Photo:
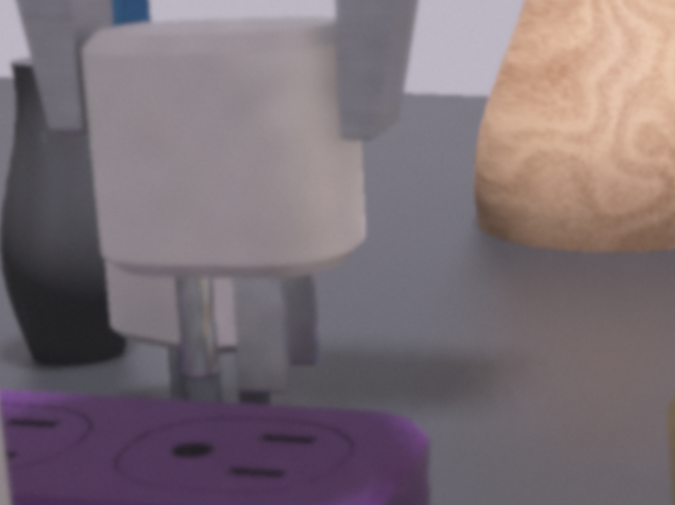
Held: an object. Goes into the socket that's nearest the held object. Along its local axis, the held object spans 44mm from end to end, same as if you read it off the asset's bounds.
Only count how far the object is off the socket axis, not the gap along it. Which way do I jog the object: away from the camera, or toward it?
toward

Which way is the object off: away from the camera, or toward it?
away

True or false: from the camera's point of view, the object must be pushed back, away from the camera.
False

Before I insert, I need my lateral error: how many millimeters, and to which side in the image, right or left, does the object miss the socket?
2 mm, right

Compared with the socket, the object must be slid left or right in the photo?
Left
